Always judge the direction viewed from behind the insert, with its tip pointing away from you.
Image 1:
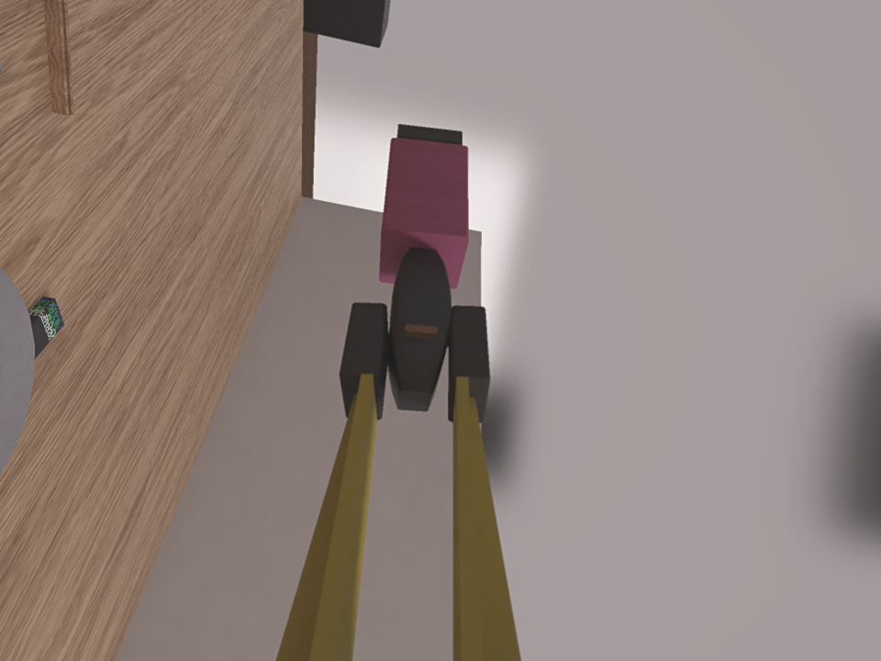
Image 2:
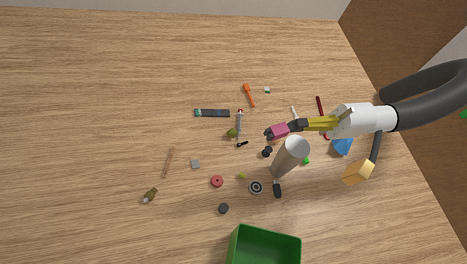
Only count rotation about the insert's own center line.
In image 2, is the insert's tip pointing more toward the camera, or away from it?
toward

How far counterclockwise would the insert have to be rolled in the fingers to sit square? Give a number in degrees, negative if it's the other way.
5

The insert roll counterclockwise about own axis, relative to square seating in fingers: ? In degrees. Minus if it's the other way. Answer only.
-5
